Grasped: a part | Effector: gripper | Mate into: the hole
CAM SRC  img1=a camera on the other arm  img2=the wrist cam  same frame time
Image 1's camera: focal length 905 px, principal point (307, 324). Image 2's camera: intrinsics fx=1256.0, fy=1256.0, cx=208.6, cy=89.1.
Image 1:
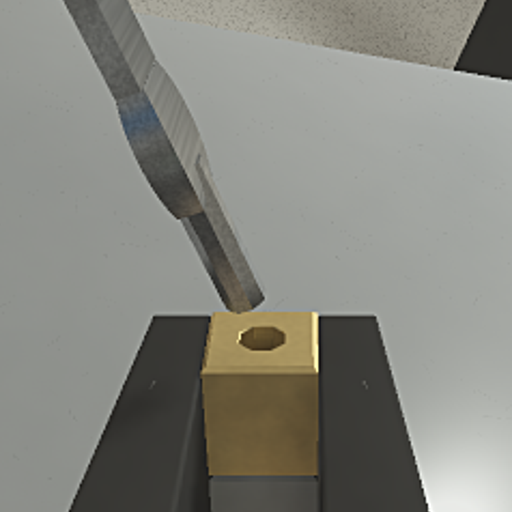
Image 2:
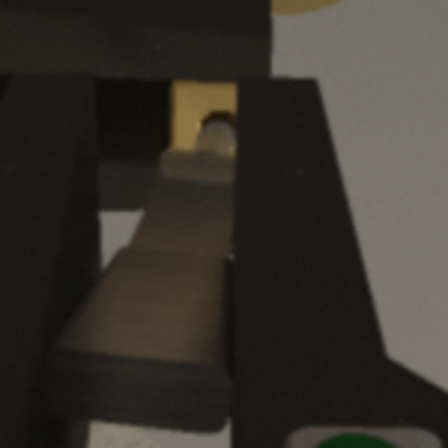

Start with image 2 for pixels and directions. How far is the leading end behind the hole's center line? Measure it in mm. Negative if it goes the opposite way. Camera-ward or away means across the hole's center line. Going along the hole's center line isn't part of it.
-1.2
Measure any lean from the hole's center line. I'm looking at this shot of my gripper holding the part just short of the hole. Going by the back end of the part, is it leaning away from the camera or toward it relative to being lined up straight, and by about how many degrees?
Toward the camera, 21°
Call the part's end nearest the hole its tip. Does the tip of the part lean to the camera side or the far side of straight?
It leans to the far side, by 21°.
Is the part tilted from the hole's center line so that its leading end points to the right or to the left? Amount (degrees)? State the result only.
4° right
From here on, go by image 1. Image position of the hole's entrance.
(262, 337)
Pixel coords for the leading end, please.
(247, 301)
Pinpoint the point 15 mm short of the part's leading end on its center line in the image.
(172, 152)
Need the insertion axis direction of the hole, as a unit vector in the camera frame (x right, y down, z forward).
[0.00, 0.86, 0.52]
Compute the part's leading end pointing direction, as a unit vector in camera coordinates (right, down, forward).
[0.35, 0.76, 0.54]
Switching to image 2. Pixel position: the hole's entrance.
(219, 127)
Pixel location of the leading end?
(217, 138)
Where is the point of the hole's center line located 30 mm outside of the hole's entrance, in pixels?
(215, 323)
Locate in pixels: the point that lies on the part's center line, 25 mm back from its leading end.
(195, 204)
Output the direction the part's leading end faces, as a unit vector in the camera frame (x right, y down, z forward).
[0.07, -0.17, 0.98]
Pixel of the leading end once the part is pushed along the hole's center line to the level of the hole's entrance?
(217, 117)
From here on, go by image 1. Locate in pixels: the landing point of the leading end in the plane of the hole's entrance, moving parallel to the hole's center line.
(248, 339)
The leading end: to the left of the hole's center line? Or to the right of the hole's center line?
Left
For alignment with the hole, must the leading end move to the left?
No
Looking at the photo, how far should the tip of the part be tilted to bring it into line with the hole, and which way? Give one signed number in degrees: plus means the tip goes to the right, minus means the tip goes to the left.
-21°
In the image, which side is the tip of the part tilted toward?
Right
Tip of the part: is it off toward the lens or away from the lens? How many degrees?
Away from the lens, 3°
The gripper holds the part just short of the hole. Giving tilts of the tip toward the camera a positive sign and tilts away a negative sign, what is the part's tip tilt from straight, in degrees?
-3°
